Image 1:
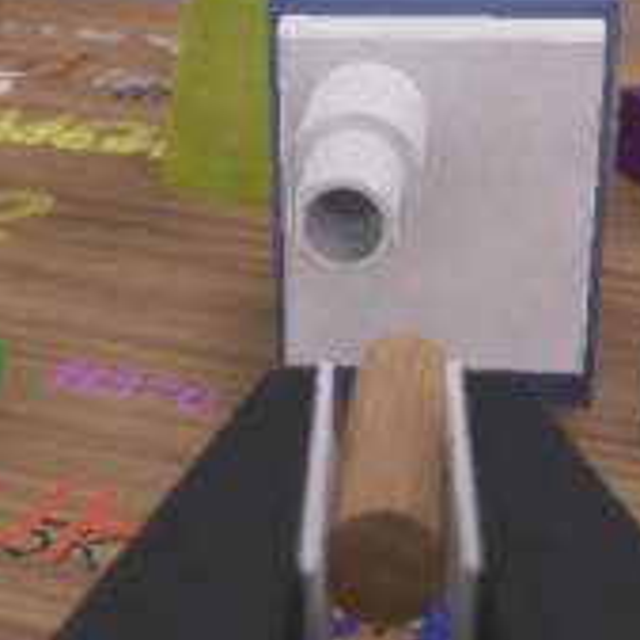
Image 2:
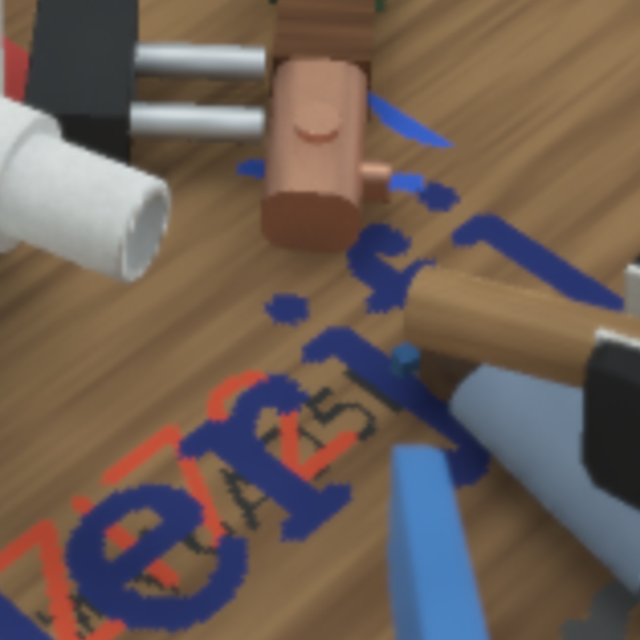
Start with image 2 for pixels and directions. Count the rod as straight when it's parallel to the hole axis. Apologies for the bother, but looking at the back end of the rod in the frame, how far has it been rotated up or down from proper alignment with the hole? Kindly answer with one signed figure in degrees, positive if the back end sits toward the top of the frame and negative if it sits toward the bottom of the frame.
+7°
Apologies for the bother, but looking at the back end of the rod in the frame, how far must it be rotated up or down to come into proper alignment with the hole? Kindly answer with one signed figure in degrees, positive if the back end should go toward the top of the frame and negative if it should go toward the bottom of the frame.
-7°
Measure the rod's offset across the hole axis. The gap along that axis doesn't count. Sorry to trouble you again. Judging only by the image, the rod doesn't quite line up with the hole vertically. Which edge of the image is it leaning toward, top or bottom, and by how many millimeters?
Top, 3.5 mm
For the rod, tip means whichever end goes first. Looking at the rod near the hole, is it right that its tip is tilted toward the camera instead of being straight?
No
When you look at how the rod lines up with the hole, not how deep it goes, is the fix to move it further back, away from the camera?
No
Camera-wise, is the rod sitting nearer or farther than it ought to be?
farther
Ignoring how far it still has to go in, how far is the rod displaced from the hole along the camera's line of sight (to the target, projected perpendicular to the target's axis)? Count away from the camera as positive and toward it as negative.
+7.4 mm
